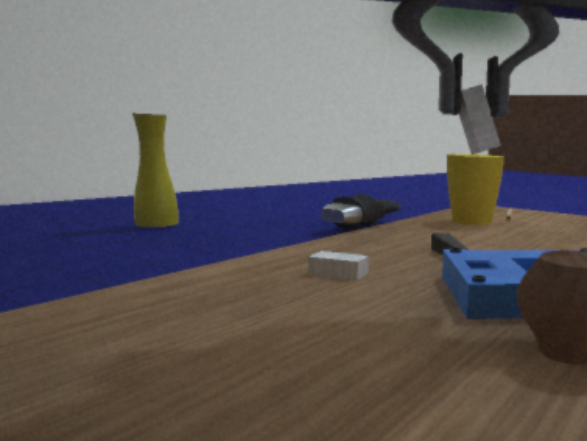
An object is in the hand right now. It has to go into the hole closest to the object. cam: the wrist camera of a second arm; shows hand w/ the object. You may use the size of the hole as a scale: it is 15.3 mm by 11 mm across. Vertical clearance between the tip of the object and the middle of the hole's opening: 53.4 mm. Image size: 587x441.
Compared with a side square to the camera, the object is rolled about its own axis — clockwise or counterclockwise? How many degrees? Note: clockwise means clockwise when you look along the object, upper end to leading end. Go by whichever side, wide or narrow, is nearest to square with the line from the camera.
18° counterclockwise
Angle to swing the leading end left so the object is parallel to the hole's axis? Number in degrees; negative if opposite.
20
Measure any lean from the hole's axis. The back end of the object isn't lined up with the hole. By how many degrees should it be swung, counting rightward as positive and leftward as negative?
+20°
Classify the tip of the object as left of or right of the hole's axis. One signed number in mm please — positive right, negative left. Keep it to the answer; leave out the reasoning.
-0.3
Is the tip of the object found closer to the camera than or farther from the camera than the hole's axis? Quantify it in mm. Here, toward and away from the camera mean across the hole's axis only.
Hard to tell from this view: probably between 6.0 mm closer and 7.0 mm farther. A closer look or another angle would help.
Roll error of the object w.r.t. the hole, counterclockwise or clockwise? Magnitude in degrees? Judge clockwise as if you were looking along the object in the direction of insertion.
5° counterclockwise
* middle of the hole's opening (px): (480, 264)
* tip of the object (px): (485, 150)
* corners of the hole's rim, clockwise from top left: (465, 260), (488, 260), (495, 268), (472, 268)
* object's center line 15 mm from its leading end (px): (475, 118)
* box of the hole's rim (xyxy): [465, 260, 495, 268]
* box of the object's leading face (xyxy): [471, 145, 500, 155]
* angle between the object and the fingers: 21°
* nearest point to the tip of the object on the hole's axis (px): (486, 150)
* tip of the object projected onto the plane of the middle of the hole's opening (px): (479, 266)
